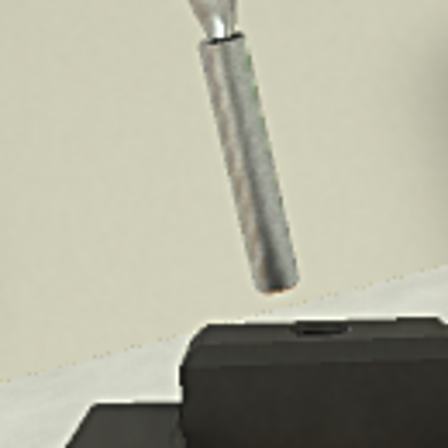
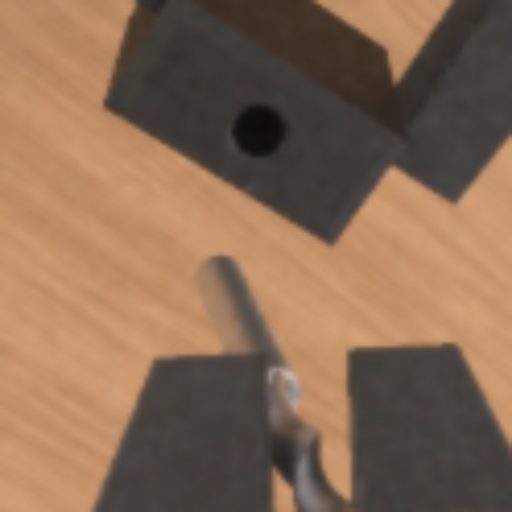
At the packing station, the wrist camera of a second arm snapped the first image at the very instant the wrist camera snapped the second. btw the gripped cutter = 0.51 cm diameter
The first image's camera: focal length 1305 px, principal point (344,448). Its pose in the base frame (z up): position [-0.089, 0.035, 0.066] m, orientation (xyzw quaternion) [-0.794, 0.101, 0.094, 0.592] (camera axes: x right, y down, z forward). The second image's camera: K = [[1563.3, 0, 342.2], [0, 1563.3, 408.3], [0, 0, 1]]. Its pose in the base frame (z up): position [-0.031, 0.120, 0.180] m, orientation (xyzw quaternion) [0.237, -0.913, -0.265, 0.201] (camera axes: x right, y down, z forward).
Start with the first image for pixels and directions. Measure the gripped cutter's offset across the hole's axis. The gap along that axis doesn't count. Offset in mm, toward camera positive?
-14.6 mm
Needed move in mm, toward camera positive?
14.6 mm
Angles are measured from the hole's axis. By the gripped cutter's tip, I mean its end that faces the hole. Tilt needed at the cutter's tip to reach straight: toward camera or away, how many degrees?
Toward, 6.9°
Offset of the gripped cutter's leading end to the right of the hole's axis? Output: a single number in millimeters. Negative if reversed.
-4.1
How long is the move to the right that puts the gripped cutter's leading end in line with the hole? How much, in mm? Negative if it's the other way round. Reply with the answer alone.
4.1
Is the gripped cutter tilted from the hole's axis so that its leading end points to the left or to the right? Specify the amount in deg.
Right, 9.8°
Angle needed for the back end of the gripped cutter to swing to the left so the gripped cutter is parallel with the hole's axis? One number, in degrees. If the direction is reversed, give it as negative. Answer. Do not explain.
-9.8
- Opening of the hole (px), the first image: (319,329)
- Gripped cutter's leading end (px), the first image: (278,287)
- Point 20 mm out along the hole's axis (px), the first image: (311,125)
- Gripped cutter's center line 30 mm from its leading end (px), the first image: (214,8)
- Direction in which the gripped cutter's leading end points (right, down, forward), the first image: [0.19, 0.90, 0.39]
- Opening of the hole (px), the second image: (258,133)
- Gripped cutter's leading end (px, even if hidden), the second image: (218,276)
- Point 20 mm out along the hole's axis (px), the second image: (257,207)
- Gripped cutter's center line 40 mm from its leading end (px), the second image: (307,468)
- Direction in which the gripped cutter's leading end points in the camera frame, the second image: [-0.25, -0.46, 0.85]
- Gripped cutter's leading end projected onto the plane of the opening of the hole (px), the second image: (218,268)
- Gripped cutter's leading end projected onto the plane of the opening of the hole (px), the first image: (278,305)
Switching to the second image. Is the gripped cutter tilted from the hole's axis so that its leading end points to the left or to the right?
Left
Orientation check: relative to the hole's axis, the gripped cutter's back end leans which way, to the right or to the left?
Right
